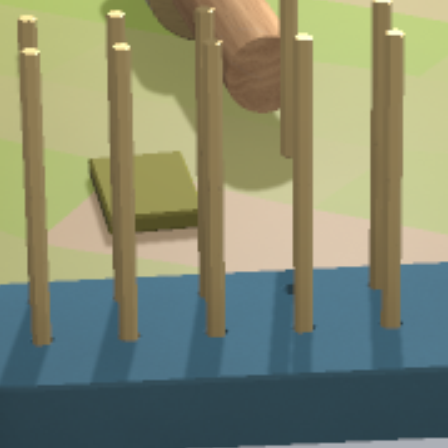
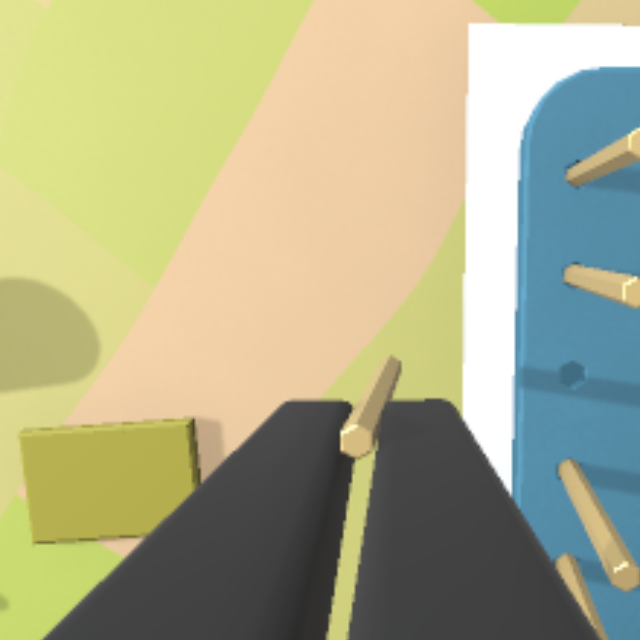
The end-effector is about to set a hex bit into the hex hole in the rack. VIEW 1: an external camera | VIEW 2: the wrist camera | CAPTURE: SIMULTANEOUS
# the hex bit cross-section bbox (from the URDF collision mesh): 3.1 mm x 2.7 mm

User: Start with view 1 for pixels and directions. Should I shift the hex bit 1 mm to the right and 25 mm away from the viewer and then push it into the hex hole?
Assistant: Not yet. That move goes the wrong way. Shift the hex bit 1 mm to the right and 25 mm toward the viewer. Then slide it straight in.
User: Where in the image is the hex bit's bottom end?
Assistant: (289, 155)
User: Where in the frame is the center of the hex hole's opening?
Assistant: (293, 288)
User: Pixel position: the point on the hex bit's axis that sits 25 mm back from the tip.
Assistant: (288, 18)
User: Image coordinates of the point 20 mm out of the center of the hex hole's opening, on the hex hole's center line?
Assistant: (293, 178)
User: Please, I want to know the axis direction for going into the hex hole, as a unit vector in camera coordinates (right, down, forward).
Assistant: [0.05, 0.91, 0.42]
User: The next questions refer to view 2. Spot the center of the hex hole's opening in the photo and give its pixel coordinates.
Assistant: (572, 375)
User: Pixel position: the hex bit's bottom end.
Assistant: (390, 366)
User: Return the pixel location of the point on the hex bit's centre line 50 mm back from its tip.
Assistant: (360, 434)
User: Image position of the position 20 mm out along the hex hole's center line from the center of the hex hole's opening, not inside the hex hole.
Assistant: (591, 394)
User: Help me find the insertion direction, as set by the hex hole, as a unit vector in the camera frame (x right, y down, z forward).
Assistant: [0.00, -0.13, 0.99]
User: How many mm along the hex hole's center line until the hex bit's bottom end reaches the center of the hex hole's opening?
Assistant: 12 mm
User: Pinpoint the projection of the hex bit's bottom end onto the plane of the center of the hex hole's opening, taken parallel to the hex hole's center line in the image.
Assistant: (395, 356)
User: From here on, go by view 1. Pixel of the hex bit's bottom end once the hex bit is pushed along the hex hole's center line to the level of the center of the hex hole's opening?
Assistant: (289, 220)
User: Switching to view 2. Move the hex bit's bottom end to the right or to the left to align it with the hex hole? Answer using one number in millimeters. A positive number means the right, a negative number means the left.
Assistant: 25
